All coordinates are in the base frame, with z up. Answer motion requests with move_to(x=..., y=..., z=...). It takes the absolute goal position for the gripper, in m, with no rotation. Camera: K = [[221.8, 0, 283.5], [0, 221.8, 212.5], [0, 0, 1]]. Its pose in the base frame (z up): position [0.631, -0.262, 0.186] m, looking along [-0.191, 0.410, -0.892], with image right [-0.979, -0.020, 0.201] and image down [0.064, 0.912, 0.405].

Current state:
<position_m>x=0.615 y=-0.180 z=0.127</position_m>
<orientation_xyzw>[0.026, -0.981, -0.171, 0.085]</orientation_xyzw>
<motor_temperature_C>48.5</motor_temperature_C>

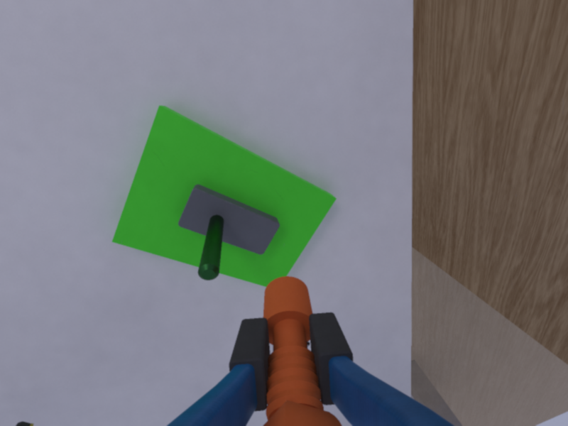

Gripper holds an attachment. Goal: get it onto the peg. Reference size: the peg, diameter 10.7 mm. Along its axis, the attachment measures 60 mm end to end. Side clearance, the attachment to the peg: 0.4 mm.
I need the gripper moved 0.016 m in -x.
move_to(x=0.599, y=-0.180, z=0.127)
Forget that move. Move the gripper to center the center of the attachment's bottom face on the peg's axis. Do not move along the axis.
move_to(x=0.653, y=-0.185, z=0.127)
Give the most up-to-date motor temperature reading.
48.5 C
